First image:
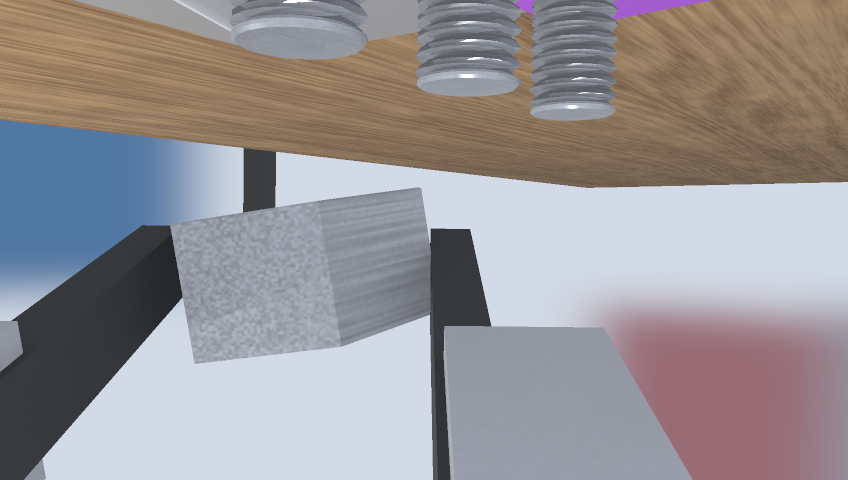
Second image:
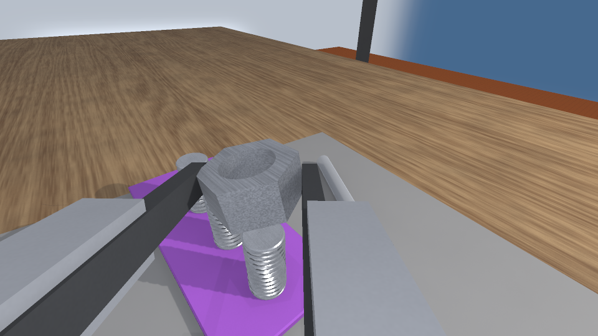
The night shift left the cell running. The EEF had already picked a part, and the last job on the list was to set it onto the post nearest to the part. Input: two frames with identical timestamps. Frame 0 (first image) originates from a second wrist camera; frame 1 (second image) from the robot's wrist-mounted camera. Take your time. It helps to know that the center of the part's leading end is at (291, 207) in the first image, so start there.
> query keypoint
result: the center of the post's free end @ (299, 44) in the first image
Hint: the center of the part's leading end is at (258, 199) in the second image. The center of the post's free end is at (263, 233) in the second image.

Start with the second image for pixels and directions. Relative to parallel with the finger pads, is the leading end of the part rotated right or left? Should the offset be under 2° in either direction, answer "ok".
right
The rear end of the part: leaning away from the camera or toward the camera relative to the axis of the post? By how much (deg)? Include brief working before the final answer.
Leading end at (258, 199)
20 mm back along its center line: (247, 163)
If it were straight, that would be at (254, 163)
The difference has a component of 1.7 px away from the camera
At about 1.28 px/mm, that's 1.7 / 1.28 = 1.3 mm
Its rear end leans asin(1.3 / 20) = 4° that way, so its leading end points toward the camera
Final answer: away, 4°
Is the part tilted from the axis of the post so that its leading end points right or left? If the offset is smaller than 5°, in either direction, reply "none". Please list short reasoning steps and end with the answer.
Leading end at (258, 199)
20 mm back along its center line: (247, 163)
If it were straight, that would be at (254, 163)
The difference has a component of 7.4 px left
At about 2.42 px/mm, that's 7.4 / 2.42 = 3.1 mm
Its rear end leans asin(3.1 / 20) = 9° that way, so its leading end points right
Final answer: right
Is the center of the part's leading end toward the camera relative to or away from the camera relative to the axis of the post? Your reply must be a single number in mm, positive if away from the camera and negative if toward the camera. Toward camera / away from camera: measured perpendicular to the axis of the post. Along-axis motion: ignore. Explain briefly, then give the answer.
The second image: leading end at (258, 199), post at (263, 233)
The first image: leading end at (291, 207), post at (299, 44)
Let g be the gap along the axis, d the offset away from the second image's camera, and s the offset to the right in the second image
s ≈ -0.8 mm
In the second image it looks 15.2 mm out along the axis: 0.67 g + 0.74 d = 15.2
In the first image it looks 26.2 mm out along the axis: 0.97 g + 0.23 d + 0.09 s = 26.2
Solving: g = 28.3 mm, d = -5.1 mm
Final answer: -5.1
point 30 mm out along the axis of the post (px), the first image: (298, 217)
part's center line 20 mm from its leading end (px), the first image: (310, 324)
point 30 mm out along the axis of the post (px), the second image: (259, 189)
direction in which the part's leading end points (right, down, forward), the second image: [0.15, 0.84, 0.52]
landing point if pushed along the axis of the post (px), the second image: (262, 241)
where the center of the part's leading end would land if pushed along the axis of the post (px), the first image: (292, 36)
